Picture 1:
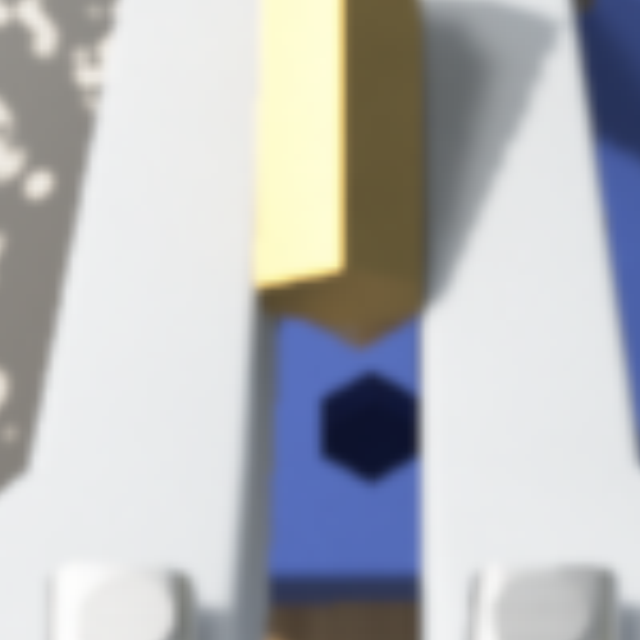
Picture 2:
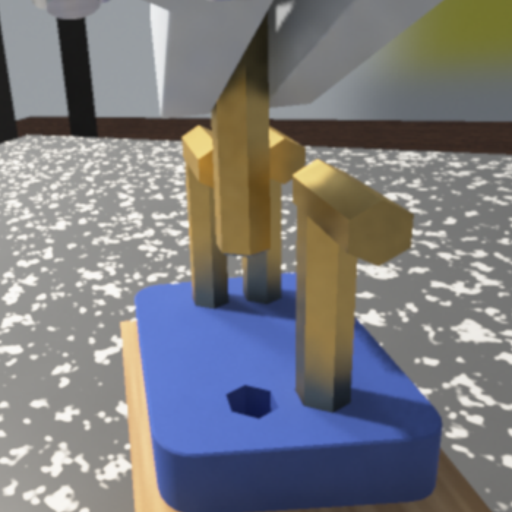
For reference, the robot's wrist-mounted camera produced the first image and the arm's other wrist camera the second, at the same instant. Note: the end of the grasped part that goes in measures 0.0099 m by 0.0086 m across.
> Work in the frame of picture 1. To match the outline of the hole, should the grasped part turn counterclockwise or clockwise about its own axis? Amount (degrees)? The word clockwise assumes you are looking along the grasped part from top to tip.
0°
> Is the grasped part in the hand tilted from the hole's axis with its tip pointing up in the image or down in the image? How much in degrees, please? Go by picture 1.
3° down
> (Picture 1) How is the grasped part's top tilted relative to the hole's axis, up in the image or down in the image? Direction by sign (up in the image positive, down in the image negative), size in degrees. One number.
3
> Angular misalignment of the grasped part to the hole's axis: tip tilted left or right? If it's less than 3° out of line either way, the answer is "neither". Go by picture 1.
neither
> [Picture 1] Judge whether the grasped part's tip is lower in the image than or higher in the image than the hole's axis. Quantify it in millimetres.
3 mm higher
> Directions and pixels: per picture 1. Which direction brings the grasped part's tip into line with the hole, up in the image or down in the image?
Down
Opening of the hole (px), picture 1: x=371, y=426
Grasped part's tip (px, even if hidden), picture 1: x=360, y=290
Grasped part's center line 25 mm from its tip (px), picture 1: x=353, y=168
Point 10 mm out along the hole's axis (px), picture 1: x=368, y=399
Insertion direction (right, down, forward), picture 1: [0.00, 0.37, 0.93]
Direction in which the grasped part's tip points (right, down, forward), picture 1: [-0.01, 0.42, 0.91]
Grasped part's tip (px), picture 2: x=243, y=249
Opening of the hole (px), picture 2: x=251, y=401
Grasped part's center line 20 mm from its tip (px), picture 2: x=240, y=140
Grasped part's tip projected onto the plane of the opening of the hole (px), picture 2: x=246, y=389
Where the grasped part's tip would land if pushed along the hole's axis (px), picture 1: x=370, y=387
